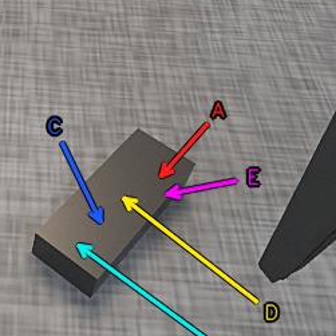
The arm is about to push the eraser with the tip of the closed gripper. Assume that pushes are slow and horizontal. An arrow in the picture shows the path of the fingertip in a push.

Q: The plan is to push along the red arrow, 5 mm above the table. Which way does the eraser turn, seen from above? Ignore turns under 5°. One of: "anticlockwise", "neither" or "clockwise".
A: neither
